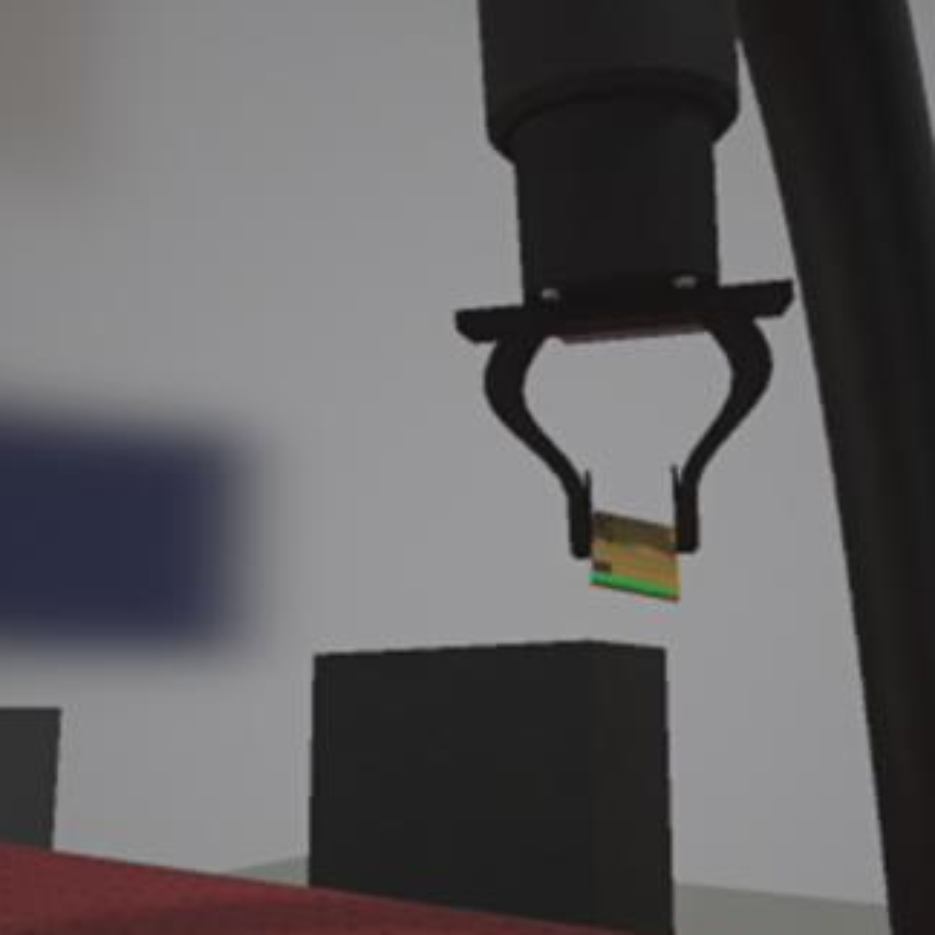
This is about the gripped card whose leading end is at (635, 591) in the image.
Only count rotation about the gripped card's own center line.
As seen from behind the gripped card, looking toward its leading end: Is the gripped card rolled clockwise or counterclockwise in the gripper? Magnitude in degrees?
Counterclockwise, 18°
